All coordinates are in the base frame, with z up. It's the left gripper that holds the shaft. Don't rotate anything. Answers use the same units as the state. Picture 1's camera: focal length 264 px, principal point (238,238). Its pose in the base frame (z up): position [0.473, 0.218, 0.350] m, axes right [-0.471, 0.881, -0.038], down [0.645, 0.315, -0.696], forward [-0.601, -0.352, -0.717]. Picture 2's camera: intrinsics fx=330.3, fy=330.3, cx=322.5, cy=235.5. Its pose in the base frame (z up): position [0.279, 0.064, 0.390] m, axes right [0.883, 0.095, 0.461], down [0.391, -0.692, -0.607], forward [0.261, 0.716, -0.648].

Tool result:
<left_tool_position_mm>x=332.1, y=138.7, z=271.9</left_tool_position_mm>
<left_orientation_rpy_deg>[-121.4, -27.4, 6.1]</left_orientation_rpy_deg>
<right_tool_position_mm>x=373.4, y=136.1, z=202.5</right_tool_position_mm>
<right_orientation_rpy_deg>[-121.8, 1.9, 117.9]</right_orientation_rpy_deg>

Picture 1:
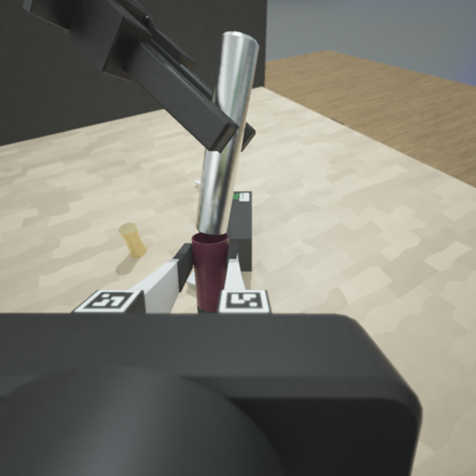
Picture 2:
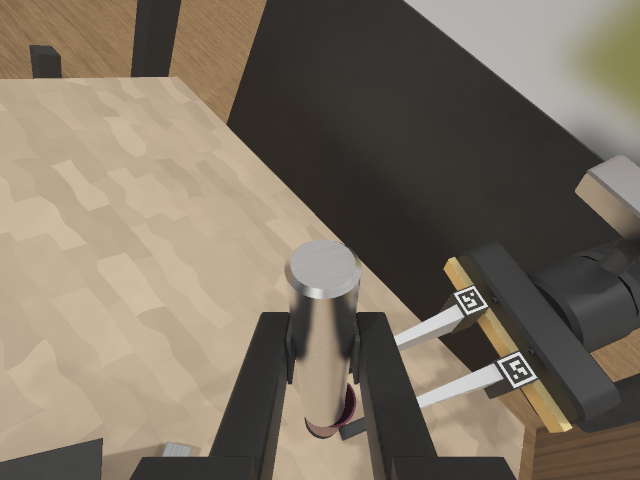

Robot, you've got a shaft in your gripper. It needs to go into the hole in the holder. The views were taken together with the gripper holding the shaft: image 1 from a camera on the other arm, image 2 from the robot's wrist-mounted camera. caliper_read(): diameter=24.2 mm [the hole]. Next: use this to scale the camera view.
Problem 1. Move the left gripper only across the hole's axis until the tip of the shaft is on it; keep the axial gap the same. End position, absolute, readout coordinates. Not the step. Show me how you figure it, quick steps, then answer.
Now at x=332.1, y=138.7, z=271.9
Move by x=4.8, y=3.1, z=2.5
x: 332.1 + 4.8 = 336.9
y: 138.7 + 3.1 = 141.8
z: 271.9 + 2.5 = 274.4
Answer: x=336.9, y=141.8, z=274.4

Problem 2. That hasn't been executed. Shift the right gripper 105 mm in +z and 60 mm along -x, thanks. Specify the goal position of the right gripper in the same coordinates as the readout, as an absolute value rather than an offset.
x=313.4, y=136.1, z=307.5
